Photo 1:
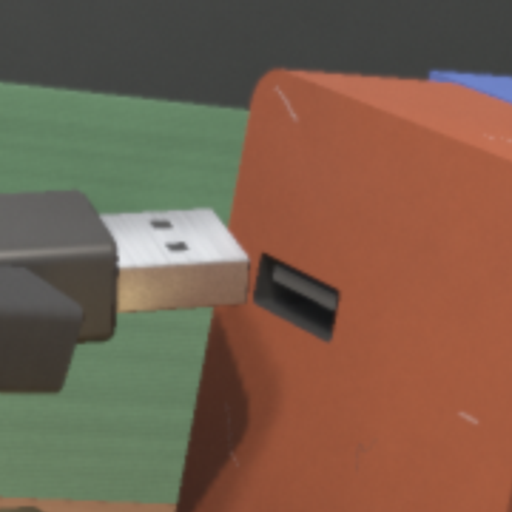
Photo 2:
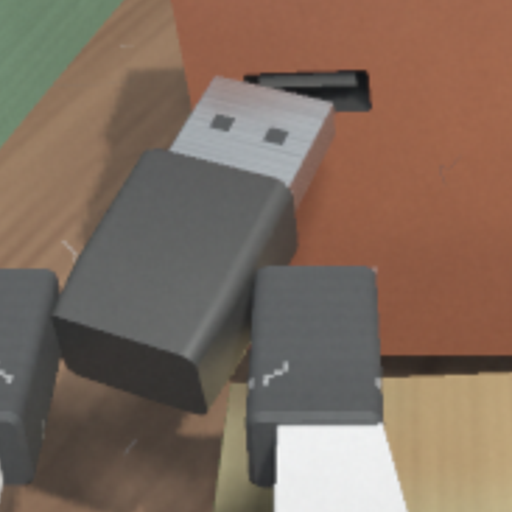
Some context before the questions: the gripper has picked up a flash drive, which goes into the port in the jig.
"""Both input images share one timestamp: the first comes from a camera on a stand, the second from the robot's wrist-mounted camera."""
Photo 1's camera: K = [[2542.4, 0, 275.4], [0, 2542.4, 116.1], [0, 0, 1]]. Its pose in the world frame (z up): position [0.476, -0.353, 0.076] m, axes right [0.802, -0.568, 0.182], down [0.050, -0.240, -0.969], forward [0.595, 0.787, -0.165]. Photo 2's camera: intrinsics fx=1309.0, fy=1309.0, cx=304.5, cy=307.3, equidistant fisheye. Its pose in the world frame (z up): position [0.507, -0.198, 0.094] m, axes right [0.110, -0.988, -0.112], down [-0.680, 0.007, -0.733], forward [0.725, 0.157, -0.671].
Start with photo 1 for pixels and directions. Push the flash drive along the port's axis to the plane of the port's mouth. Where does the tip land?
[289, 256]
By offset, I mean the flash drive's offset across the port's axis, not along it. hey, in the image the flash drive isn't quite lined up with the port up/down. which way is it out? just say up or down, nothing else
up
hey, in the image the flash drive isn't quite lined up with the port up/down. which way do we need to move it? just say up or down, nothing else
down
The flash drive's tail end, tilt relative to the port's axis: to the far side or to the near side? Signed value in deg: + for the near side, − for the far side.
-19
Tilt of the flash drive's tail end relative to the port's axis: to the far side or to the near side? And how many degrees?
far side, 19°
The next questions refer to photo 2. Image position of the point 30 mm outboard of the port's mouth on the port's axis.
[267, 297]
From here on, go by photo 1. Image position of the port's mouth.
[295, 296]
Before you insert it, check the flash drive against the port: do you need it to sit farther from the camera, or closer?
Closer
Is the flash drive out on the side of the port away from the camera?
Yes
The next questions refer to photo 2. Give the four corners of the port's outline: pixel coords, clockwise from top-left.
[242, 74], [368, 69], [372, 111], [248, 115]
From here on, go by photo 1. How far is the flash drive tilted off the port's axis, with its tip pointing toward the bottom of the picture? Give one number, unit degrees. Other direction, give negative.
-4
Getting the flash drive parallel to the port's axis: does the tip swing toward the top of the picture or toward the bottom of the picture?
down
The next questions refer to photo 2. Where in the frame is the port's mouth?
[307, 92]
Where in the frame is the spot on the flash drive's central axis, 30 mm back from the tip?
[133, 356]
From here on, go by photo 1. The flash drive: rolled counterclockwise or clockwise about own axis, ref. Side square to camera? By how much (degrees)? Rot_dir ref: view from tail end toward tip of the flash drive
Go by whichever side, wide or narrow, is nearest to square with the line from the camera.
clockwise, 23°
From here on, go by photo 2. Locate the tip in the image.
[275, 104]
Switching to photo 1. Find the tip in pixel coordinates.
[230, 255]
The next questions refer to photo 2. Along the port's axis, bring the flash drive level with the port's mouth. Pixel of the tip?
[284, 66]
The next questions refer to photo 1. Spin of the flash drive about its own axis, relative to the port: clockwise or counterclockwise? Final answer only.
clockwise
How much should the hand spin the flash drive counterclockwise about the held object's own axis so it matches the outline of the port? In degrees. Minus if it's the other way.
+5
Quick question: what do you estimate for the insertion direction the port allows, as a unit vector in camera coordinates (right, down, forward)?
[0.80, 0.05, 0.59]
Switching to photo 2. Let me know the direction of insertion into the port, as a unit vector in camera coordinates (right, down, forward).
[0.11, -0.68, 0.72]
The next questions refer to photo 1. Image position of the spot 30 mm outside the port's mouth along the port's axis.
[6, 294]
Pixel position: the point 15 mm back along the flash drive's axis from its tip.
[64, 266]
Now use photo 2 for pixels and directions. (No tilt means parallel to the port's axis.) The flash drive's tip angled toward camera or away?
toward
